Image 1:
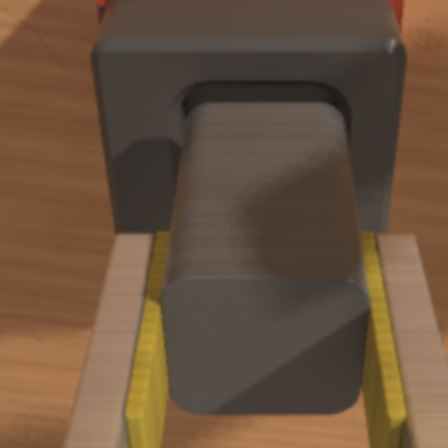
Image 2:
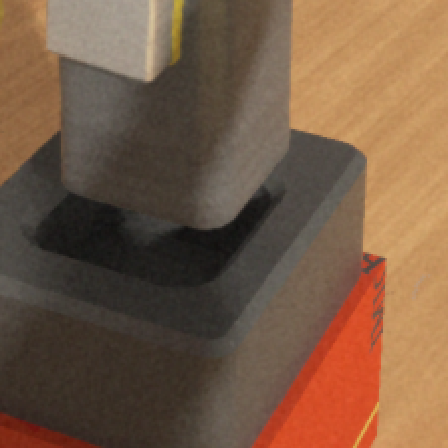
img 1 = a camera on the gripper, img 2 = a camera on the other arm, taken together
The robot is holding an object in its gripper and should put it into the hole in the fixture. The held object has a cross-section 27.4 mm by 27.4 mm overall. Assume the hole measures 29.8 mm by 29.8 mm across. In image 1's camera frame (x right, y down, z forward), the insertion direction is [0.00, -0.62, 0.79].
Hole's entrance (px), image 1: (259, 159)
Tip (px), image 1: (265, 168)
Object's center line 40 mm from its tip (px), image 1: (265, 330)
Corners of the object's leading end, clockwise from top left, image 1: (183, 101), (346, 101), (337, 229), (192, 229)
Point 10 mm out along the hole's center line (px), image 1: (259, 190)
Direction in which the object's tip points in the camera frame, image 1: [0.00, -0.62, 0.79]
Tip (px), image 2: (177, 162)
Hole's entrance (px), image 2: (155, 204)
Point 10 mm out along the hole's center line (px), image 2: (155, 148)
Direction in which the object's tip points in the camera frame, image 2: [-0.03, 0.92, 0.38]
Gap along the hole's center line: 9.3 mm
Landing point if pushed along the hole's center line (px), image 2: (177, 215)
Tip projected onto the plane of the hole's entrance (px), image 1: (265, 140)
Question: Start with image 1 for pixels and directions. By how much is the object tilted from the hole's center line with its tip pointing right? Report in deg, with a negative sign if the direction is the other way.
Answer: 0.0
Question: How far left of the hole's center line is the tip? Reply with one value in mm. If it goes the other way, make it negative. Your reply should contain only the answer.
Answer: -1.0
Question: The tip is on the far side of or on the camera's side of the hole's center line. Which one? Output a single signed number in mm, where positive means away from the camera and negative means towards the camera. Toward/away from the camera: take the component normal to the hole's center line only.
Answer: -4.3
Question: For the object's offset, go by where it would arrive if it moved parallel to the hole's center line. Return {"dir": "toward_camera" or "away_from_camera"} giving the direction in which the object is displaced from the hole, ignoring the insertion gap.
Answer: {"dir": "toward_camera"}
